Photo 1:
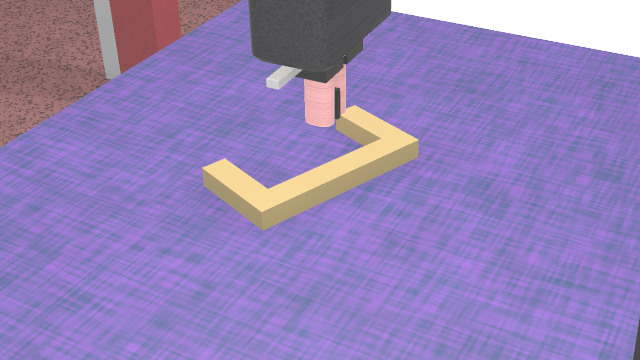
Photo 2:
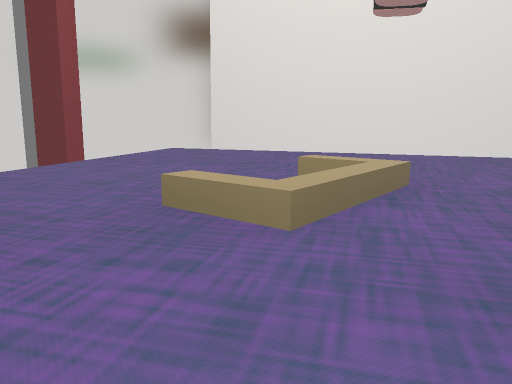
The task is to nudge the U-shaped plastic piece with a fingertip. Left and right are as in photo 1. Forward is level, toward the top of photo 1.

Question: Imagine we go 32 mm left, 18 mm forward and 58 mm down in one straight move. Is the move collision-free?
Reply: Yes
